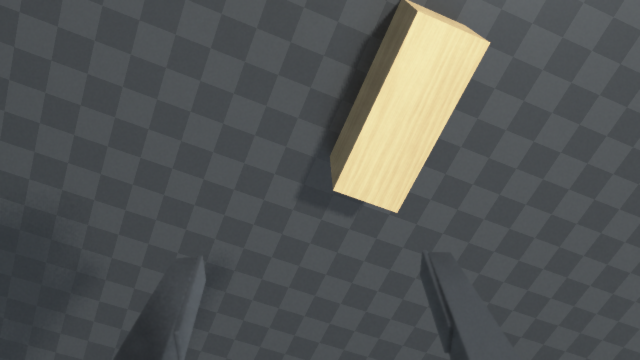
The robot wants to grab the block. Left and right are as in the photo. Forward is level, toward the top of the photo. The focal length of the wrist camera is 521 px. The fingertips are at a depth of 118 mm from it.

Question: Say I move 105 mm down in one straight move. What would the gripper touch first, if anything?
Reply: The block

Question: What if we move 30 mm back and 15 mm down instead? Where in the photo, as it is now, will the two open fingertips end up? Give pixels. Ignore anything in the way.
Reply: (224, 321) and (400, 317)

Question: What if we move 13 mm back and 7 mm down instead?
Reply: (214, 290) and (410, 286)
